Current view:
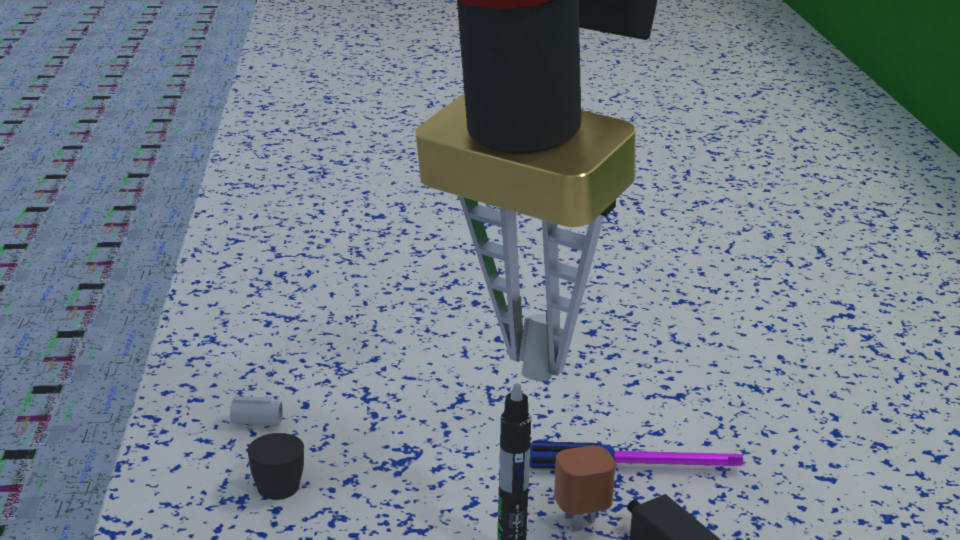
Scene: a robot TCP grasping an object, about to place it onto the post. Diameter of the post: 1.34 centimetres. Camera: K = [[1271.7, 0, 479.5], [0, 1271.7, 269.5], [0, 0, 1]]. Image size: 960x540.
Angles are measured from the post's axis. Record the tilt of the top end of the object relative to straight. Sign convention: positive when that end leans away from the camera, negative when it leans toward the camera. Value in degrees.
11°
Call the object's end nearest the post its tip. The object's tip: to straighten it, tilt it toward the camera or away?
Away, by 11°.
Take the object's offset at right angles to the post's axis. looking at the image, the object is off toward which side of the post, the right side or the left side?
the right side
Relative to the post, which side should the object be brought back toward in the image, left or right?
Left
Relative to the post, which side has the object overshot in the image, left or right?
Right
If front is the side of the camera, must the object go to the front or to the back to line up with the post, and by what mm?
To the front, 7.7 mm.
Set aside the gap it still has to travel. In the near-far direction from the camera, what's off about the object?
It's too far from the camera.
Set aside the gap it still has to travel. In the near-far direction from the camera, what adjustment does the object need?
Move it nearer the camera.
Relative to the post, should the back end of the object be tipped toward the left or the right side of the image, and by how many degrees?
Toward the left side, 6 degrees
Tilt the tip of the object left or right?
Right
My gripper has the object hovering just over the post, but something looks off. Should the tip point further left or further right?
Further right.
